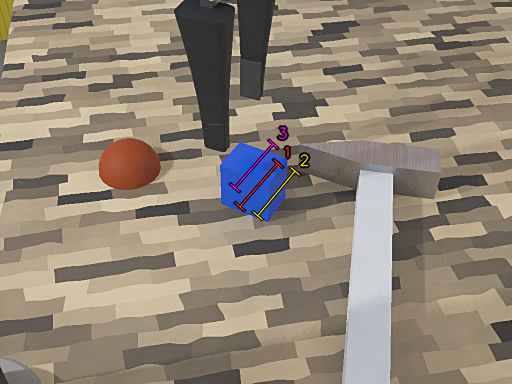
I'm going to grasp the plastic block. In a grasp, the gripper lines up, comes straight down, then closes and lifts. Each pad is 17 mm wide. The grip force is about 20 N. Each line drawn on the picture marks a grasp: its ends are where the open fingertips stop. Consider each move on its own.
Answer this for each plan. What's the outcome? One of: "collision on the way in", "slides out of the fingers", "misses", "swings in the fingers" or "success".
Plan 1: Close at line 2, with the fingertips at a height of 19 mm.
success
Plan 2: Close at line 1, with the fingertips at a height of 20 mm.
success
